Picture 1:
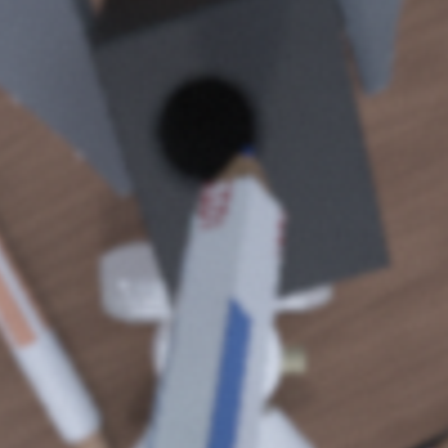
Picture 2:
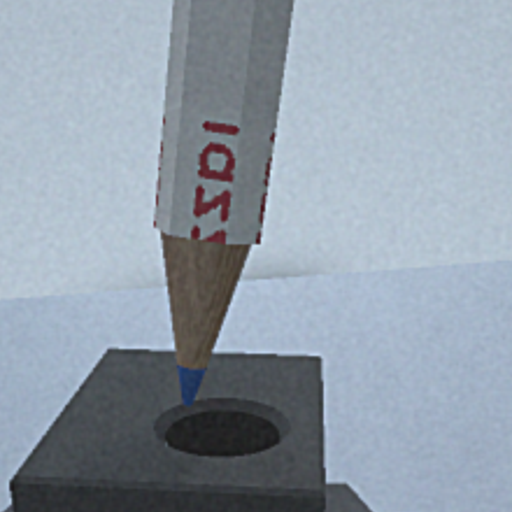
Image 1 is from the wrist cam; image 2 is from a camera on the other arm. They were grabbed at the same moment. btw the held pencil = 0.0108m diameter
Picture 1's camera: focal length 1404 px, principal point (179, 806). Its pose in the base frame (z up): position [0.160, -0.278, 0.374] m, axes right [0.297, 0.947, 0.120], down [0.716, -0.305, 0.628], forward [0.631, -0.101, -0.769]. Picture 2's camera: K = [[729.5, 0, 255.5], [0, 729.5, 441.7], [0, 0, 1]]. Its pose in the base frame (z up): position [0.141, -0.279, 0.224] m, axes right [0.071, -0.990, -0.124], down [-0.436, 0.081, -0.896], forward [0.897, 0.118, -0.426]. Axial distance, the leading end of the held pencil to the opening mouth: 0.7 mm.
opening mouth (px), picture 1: (206, 133)
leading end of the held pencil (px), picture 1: (248, 153)
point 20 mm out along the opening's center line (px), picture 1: (206, 185)
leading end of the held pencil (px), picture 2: (187, 404)
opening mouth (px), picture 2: (222, 425)
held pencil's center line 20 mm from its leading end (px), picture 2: (209, 213)
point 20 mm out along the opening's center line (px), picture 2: (220, 228)
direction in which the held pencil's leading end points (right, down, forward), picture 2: [-0.14, 0.92, 0.36]
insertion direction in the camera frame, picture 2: [-0.01, 0.89, 0.46]
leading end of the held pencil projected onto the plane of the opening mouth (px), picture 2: (187, 409)
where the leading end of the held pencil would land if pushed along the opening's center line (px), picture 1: (248, 151)
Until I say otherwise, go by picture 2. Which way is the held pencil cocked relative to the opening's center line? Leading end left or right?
left
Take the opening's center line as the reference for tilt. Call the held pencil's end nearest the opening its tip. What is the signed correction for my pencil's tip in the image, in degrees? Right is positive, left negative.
8°
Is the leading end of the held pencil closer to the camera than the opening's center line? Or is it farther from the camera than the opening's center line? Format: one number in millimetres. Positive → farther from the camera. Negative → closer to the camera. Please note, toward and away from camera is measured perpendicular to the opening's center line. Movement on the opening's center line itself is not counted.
+4.0
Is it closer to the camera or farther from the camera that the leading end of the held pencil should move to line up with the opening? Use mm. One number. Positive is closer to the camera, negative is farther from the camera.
+4.0
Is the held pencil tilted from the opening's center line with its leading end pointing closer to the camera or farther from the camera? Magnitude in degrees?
5° closer
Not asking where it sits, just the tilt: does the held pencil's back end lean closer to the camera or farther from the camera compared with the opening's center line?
farther
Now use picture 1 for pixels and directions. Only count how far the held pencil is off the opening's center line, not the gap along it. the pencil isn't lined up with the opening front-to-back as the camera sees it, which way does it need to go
forward, toward the camera
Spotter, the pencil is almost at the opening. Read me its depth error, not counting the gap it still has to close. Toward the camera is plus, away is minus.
-2.3 mm
